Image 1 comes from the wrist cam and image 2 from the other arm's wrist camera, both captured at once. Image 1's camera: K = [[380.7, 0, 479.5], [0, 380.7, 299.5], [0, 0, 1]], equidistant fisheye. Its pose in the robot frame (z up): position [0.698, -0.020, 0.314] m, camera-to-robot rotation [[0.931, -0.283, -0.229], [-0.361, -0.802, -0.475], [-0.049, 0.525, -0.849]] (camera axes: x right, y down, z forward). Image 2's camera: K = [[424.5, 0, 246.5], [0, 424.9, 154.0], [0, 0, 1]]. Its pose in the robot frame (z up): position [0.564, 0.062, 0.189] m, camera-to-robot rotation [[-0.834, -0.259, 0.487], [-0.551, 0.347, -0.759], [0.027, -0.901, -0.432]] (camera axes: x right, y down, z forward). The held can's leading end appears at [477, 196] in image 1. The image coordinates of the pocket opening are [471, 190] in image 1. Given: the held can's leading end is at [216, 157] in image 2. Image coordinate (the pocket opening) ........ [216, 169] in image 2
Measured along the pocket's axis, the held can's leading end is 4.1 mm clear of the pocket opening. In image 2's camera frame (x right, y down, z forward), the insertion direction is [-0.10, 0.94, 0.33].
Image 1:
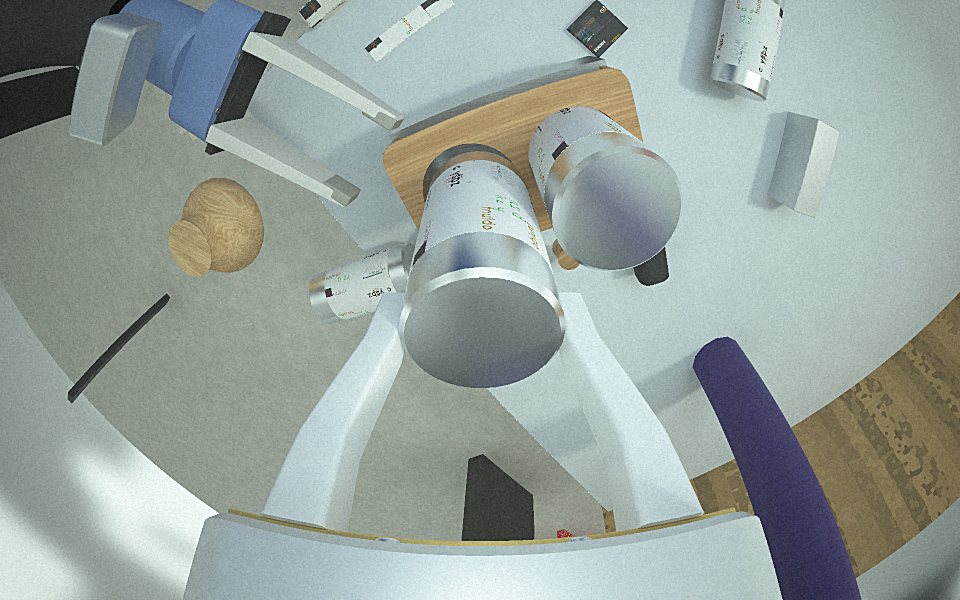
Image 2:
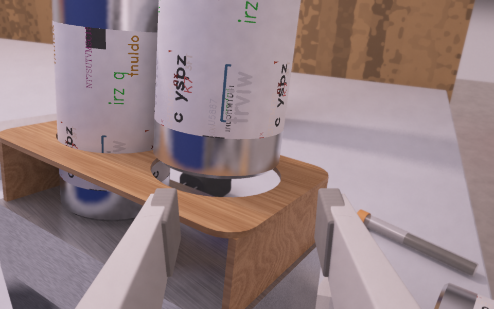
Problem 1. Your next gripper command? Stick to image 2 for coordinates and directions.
Move the held can 4 mm closer to the camera. Then push it straight in.
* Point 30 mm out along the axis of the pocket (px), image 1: [470, 213]
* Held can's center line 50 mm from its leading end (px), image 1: [479, 241]
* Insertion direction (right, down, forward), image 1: [0.00, -0.63, 0.78]
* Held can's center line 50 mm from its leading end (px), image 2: [226, 41]
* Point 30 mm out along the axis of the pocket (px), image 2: [222, 101]
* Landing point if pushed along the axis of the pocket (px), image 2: [216, 166]
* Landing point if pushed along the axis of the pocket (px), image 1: [477, 193]
